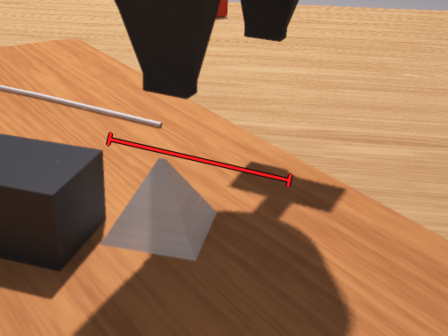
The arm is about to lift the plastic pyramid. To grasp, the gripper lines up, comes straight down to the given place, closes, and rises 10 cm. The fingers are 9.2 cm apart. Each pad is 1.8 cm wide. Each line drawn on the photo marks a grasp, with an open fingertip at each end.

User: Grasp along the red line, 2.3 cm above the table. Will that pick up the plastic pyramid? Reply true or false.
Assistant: false
